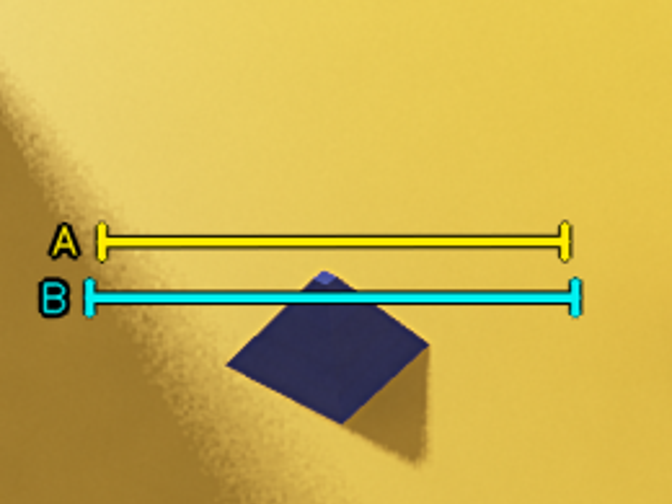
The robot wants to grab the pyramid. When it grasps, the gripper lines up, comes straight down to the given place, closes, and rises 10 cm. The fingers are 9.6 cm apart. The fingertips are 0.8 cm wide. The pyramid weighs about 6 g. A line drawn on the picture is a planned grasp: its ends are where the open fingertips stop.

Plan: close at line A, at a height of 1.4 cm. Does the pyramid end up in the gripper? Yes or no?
No
